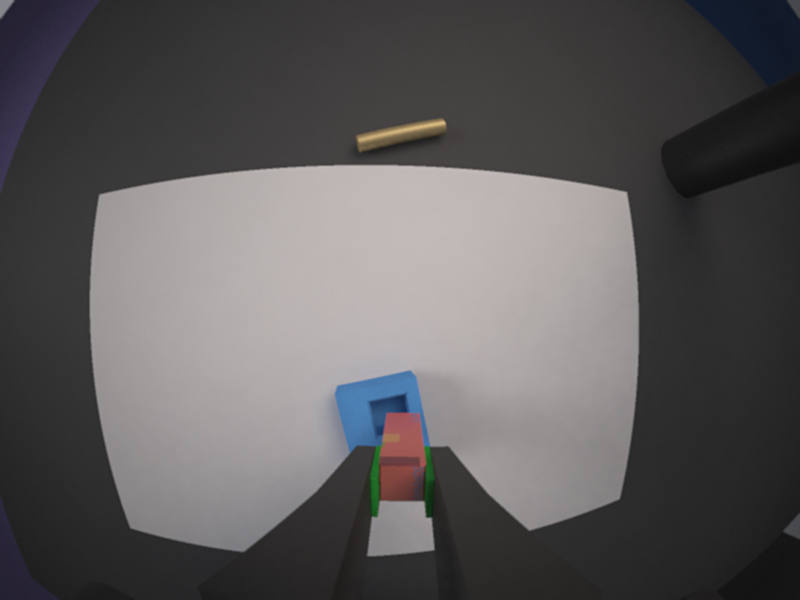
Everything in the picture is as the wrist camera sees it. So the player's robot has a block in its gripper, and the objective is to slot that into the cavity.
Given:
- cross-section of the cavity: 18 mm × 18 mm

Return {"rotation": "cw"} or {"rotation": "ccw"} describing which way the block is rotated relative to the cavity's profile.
{"rotation": "cw"}

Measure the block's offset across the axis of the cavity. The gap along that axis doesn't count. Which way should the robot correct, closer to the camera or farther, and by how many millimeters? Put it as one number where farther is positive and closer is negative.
-4.0 mm

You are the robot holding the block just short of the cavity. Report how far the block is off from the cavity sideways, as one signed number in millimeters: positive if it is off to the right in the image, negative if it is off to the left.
+3.0 mm

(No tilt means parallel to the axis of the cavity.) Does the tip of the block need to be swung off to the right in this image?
No.

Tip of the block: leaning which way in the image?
Right
